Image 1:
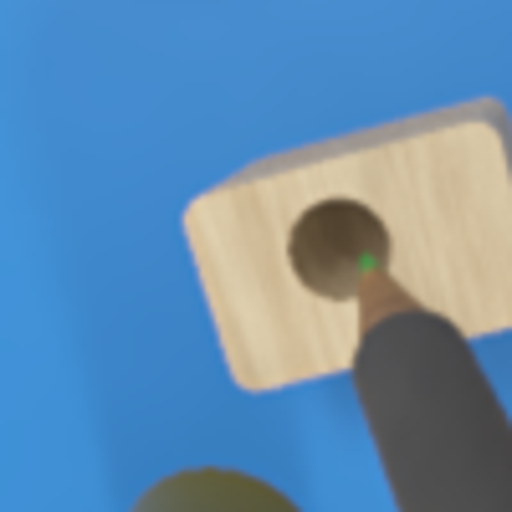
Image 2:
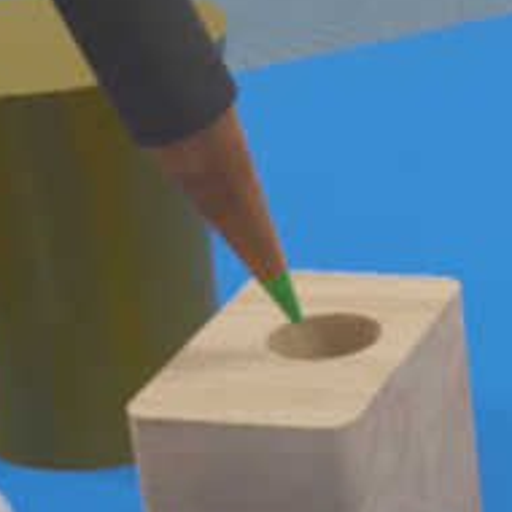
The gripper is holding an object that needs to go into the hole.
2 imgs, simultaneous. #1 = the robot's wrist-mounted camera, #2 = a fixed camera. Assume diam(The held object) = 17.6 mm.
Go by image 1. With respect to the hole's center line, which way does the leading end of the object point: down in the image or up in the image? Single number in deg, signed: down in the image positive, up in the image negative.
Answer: -11
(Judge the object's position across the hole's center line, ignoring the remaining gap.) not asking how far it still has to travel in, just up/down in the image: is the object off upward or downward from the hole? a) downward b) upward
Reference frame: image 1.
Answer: a
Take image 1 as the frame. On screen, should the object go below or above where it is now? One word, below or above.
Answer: above
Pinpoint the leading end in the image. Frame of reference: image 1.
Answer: (365, 259)
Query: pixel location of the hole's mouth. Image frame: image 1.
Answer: (339, 249)
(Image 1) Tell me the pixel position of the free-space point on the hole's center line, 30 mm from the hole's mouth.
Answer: (308, 291)
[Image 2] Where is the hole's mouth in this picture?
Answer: (324, 336)
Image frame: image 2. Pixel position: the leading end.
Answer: (298, 321)
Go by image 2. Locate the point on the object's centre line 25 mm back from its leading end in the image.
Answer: (227, 193)
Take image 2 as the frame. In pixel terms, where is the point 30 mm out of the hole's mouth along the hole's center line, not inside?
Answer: (303, 158)
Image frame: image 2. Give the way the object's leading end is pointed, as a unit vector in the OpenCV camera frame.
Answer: [0.34, 0.76, 0.56]
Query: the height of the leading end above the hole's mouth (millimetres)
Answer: 5
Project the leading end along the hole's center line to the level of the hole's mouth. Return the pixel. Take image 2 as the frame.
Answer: (301, 348)
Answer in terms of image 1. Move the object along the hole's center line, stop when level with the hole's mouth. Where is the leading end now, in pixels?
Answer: (369, 253)
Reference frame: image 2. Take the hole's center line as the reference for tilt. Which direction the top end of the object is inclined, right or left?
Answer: It is inclined to the left.
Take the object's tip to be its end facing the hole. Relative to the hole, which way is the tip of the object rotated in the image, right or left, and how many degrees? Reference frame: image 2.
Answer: Right, 19 degrees
